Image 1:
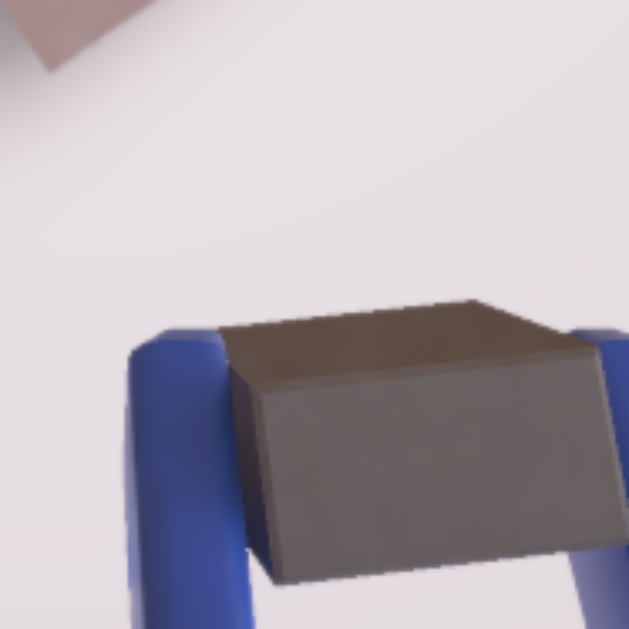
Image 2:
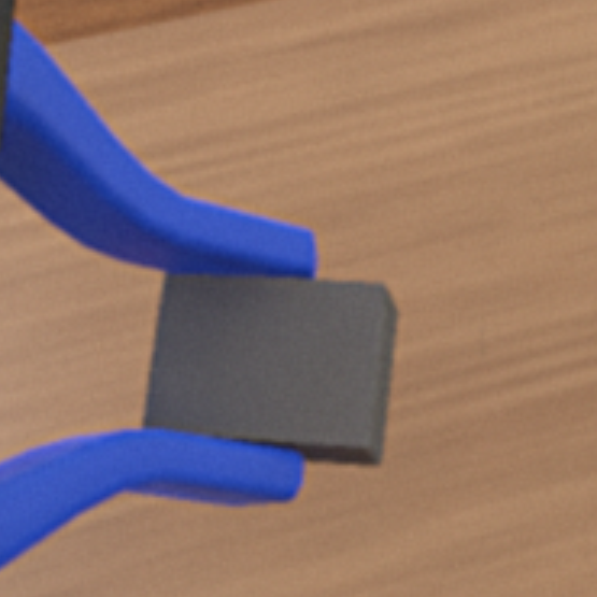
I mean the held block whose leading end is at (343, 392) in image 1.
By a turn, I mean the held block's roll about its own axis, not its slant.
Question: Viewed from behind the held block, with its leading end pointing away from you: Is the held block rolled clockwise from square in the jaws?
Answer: No

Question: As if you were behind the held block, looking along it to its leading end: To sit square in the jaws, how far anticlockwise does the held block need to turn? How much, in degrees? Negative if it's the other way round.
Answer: -5

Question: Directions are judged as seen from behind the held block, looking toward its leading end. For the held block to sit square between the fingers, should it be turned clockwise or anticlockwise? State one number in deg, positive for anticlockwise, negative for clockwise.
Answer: -5
